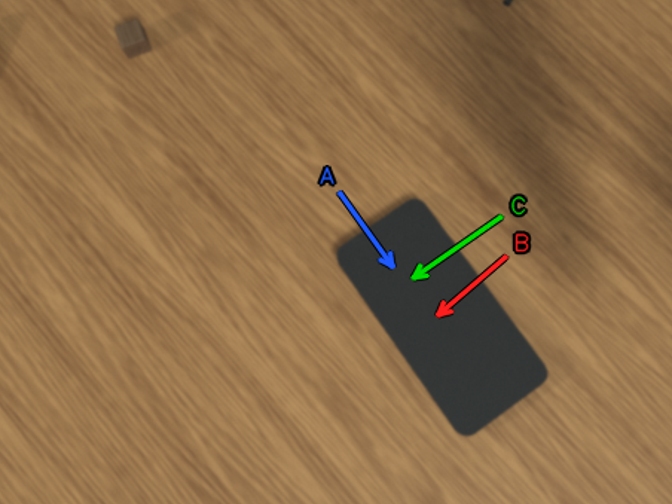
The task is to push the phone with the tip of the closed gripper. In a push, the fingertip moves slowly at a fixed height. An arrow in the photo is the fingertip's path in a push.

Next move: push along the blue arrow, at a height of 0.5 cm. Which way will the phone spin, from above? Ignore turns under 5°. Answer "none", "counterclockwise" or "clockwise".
none
